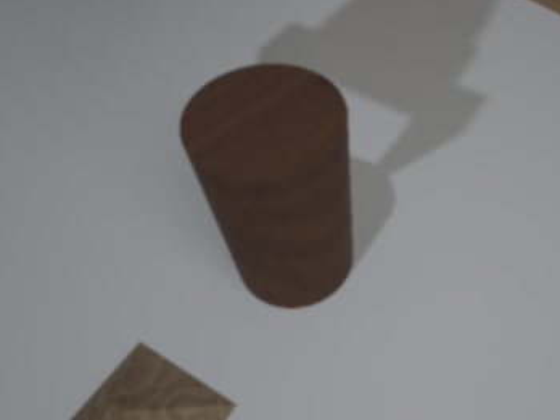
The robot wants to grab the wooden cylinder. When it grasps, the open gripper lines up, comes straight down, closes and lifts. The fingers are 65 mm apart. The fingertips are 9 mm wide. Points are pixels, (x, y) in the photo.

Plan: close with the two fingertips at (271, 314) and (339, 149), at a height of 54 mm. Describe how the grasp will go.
A finger hits the wooden cylinder on the way in.
